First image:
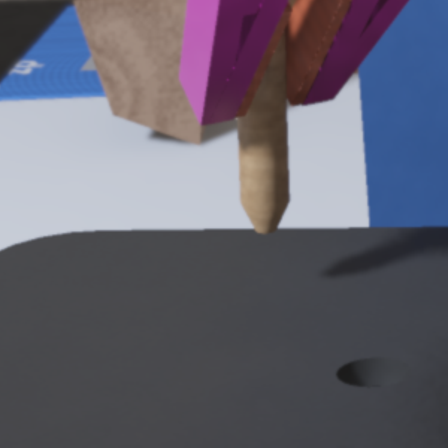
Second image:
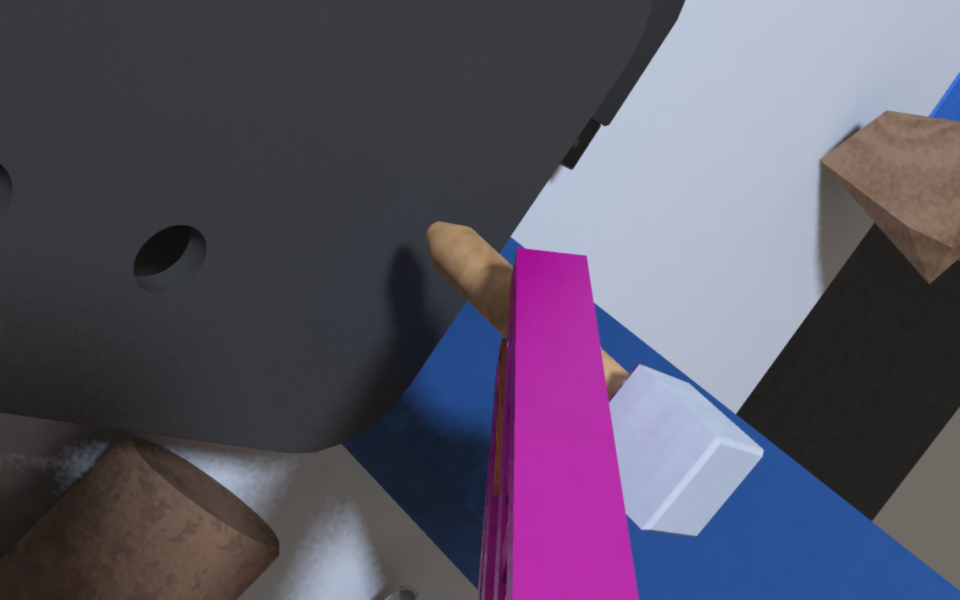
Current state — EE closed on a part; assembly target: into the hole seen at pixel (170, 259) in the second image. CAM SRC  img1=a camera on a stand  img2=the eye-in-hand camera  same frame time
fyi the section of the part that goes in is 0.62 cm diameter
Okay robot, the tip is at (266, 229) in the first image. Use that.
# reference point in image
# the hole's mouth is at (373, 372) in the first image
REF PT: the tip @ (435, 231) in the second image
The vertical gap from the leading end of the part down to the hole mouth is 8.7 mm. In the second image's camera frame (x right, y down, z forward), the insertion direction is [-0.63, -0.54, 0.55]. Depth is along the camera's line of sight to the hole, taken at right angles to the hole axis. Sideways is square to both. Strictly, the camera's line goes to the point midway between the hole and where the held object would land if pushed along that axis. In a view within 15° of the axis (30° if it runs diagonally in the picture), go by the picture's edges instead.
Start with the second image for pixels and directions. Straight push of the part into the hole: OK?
No. Tilt the part's back end 3° toward the top of the picture, pivoting on its tip. Move the part 21.9 mm toward the bottom of the picture and 18.4 mm nearer to the camera. Then guide it straight in.
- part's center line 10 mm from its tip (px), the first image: (263, 152)
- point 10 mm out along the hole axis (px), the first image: (367, 287)
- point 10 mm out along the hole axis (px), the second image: (219, 311)
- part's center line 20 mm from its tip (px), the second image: (543, 334)
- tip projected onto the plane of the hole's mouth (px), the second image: (390, 193)
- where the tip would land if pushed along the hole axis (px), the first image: (271, 296)
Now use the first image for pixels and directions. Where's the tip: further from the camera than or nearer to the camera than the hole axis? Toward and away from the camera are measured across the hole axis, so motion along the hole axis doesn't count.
further
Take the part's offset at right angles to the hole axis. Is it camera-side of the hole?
No.
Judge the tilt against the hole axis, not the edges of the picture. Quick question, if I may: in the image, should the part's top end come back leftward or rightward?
It should come back 2° leftward.
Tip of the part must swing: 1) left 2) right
2
